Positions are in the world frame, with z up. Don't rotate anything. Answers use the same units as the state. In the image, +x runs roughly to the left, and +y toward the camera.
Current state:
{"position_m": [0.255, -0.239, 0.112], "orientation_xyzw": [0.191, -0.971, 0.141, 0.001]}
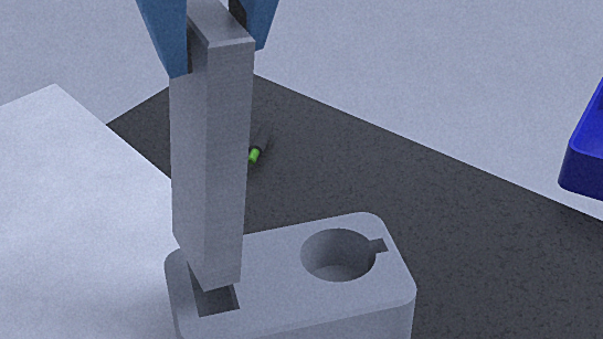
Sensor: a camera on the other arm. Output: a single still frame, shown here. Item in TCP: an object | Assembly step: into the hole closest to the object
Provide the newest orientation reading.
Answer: [0.191, -0.971, 0.141, 0.001]

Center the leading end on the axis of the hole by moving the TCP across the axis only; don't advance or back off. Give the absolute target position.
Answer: [0.254, -0.239, 0.112]
